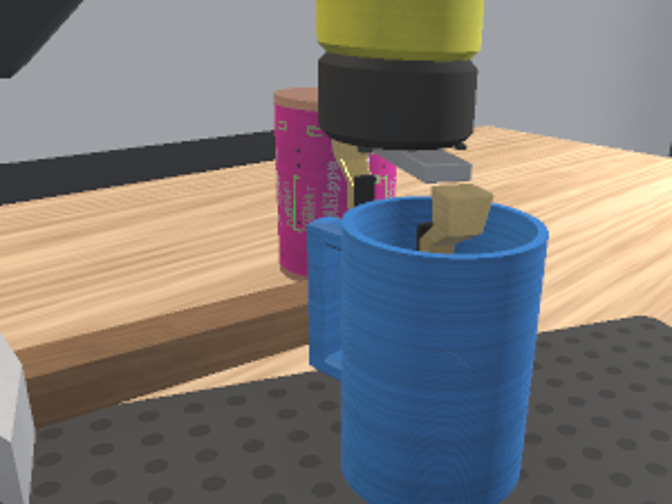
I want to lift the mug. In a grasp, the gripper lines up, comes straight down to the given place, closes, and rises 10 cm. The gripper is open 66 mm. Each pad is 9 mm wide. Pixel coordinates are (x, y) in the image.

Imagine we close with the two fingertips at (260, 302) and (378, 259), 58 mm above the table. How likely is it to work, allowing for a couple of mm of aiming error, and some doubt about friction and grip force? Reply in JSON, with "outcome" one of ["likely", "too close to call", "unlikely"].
{"outcome": "likely"}
